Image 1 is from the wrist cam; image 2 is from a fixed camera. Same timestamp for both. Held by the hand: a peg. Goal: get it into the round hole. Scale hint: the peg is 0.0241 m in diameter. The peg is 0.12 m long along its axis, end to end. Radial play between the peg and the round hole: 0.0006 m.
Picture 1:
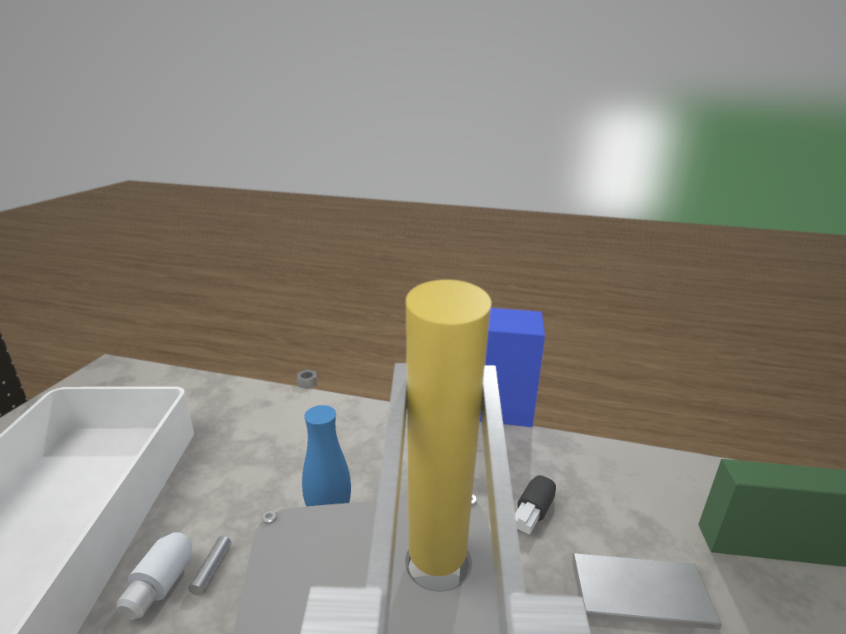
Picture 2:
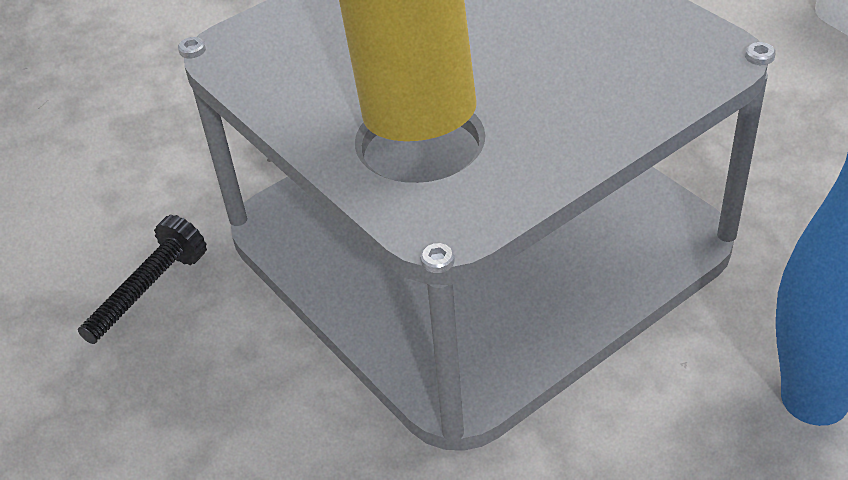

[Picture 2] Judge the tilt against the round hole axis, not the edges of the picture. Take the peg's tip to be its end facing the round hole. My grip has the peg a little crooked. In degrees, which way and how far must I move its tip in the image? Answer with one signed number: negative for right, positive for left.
3°
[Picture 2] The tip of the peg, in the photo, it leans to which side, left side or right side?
right
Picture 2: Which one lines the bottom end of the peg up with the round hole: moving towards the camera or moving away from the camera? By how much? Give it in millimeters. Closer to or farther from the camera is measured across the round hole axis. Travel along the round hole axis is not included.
towards, 0.3 mm
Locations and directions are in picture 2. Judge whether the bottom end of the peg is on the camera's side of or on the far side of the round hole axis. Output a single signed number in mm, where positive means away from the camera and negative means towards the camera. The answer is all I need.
0.3
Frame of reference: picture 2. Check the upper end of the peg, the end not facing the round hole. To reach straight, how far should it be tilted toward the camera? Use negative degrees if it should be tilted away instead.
7°
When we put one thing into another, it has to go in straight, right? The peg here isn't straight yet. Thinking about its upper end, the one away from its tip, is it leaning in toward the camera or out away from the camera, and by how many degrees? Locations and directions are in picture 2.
Out away from the camera, 7 degrees.
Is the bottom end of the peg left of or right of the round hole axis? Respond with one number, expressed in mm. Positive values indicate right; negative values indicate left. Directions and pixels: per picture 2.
0.5
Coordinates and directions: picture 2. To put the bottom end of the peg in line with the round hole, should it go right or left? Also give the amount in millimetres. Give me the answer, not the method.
left, 0.5 mm
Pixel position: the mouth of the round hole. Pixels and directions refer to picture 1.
[438, 560]
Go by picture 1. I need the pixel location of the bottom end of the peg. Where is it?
[437, 547]
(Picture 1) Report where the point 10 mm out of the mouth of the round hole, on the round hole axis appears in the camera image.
[439, 544]
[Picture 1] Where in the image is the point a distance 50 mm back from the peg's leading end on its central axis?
[441, 466]
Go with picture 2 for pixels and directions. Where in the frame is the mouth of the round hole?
[419, 138]
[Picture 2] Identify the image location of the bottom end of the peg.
[419, 108]
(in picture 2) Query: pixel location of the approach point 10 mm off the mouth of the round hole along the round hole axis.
[416, 101]
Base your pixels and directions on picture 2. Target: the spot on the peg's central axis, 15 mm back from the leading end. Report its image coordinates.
[409, 45]
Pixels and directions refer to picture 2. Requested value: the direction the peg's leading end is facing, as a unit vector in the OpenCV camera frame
[0.13, 0.76, 0.63]
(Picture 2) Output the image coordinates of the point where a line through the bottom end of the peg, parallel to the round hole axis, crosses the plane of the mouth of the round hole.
[421, 137]
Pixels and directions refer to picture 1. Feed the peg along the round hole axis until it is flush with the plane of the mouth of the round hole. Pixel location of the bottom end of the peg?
[437, 560]
